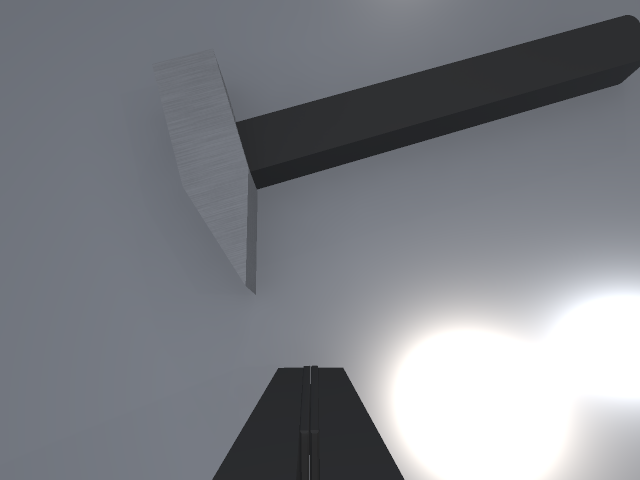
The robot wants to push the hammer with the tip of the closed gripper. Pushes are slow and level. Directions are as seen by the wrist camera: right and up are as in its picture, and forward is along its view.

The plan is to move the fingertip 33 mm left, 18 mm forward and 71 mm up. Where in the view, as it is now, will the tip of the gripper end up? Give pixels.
(222, 173)

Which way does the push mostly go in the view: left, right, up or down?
up

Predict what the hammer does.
It slides, and turns clockwise by about 20° (seen from above).

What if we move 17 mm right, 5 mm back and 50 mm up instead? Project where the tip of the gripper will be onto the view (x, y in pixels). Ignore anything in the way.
(366, 229)

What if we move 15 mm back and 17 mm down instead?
(309, 463)

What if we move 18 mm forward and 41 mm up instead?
(312, 256)
